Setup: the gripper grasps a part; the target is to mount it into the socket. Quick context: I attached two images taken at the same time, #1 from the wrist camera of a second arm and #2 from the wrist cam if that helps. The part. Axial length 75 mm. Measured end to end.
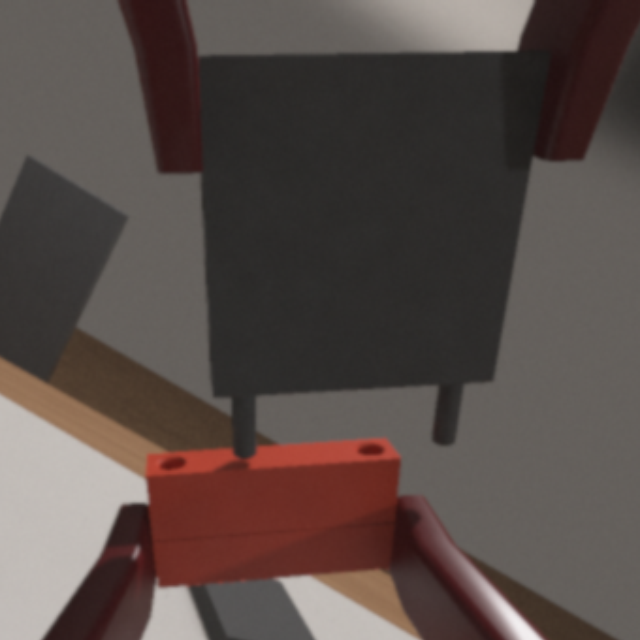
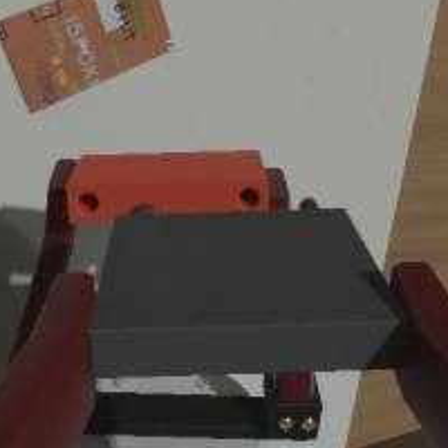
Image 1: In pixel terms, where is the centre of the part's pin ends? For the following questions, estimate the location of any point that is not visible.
(345, 448)
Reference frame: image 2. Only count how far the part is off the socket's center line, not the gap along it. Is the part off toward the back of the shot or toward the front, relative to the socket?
Toward the back
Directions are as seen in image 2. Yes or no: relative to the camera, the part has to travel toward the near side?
Yes
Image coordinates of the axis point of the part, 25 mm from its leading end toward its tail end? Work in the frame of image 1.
(351, 341)
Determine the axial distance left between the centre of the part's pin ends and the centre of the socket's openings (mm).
1.5
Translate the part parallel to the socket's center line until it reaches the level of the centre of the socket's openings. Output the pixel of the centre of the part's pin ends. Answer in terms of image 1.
(344, 454)
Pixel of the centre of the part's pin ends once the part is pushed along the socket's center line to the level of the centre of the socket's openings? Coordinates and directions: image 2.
(226, 206)
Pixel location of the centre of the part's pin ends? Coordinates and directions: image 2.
(226, 207)
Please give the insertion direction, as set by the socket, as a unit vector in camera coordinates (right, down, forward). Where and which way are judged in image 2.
[-0.01, -0.36, 0.93]
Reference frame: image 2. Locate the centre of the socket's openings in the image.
(168, 201)
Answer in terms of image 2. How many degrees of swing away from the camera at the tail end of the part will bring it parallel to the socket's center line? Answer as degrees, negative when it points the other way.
0
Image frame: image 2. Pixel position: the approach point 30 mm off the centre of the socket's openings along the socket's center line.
(165, 243)
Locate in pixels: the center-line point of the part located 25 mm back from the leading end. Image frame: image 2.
(232, 243)
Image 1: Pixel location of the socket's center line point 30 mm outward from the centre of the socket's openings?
(271, 326)
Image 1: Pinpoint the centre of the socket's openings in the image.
(271, 456)
